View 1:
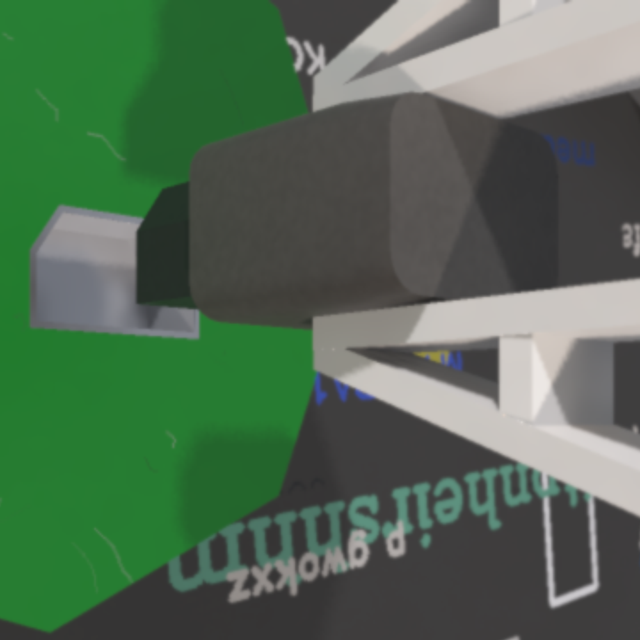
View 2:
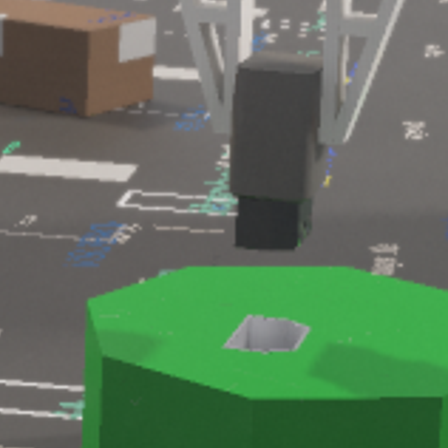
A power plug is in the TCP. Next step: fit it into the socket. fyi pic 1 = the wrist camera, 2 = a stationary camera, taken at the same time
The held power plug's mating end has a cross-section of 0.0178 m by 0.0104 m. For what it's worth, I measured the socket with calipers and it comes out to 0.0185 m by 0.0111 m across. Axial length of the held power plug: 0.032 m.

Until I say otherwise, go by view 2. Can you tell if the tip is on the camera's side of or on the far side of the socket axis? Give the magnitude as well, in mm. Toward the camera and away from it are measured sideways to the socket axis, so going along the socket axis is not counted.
0.3 mm to the far side

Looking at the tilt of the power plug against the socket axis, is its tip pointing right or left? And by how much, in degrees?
0°
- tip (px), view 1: x=218, y=255
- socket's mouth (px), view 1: x=119, y=274
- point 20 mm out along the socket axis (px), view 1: x=237, y=253
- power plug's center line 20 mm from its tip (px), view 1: x=369, y=228
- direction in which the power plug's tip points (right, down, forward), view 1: [-0.73, 0.00, 0.69]
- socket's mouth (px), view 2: x=269, y=335
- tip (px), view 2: x=274, y=238
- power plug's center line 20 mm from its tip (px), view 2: x=281, y=127
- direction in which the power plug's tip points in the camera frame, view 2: [-0.06, 0.98, 0.20]
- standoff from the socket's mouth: 17.7 mm
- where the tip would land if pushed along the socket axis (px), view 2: x=269, y=334
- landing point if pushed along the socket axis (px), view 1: x=117, y=274
